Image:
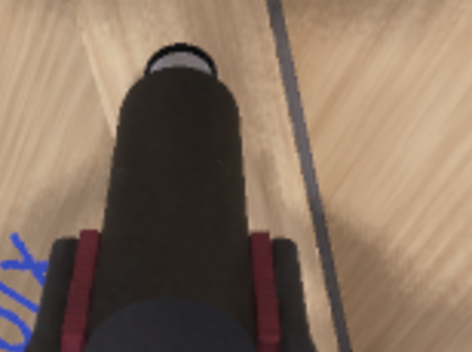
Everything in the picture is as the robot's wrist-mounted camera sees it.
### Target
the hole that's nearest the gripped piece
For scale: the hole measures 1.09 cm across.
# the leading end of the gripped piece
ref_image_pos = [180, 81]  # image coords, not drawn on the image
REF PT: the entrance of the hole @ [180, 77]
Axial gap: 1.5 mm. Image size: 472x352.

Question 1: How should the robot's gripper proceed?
It's lined up and straight, so slide it straight in.
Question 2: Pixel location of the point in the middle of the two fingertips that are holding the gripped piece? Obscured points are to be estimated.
[175, 255]
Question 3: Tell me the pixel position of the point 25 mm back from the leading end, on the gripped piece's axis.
[177, 160]
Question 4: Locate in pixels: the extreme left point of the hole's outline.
[146, 76]
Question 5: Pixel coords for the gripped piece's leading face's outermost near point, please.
[181, 52]
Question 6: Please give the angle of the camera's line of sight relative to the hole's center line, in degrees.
25.4
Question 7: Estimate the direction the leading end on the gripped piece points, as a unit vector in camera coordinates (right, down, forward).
[0.00, -0.46, 0.89]
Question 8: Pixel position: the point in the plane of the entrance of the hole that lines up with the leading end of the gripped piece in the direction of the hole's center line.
[180, 77]
